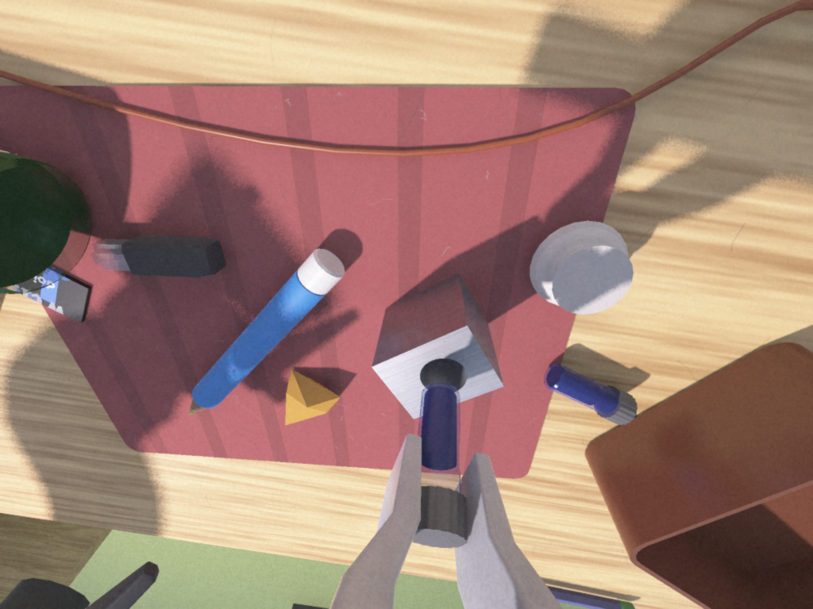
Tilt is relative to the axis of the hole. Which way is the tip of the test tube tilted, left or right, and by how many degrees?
Right, 3.4 degrees
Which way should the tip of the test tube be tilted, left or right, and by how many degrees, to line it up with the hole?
Left, 3.4 degrees
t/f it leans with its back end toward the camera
false
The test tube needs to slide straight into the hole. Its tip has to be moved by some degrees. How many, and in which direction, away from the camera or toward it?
12.4 degrees, away from the camera.
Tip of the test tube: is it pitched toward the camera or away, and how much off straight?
Toward, 12.4°
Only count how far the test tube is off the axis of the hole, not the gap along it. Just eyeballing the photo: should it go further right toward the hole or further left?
It should go further right.
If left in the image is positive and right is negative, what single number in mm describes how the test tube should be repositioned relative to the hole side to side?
-1.1 mm
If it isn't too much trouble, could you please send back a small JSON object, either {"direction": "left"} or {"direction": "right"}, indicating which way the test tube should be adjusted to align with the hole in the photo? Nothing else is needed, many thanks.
{"direction": "right"}
